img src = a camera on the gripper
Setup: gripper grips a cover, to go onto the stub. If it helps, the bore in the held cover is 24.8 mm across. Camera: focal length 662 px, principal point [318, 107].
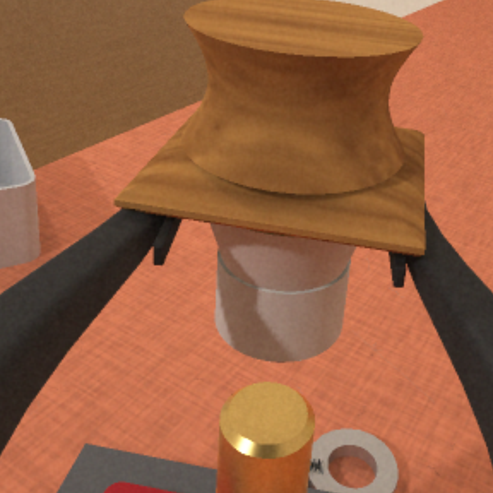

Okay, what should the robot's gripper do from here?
Move the cover 0.6 mm left and 2.7 mm away from the camera. Then slide it straight on.

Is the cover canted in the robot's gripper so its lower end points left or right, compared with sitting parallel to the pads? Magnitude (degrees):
0 deg
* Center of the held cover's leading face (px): [279, 317]
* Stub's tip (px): [268, 411]
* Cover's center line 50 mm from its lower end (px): [297, 105]
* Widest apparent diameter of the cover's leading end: 127 px
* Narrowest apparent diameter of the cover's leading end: 84 px
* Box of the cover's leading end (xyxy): [215, 279, 342, 363]
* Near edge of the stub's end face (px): [265, 444]
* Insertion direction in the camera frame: [-0.09, 0.93, 0.36]
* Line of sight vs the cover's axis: 51 deg
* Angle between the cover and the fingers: 90 deg

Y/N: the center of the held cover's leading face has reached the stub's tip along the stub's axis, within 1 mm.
No
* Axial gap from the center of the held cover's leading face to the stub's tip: 29.6 mm
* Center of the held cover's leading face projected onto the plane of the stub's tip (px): [270, 420]
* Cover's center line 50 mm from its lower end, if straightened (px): [297, 105]
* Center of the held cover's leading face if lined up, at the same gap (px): [276, 309]
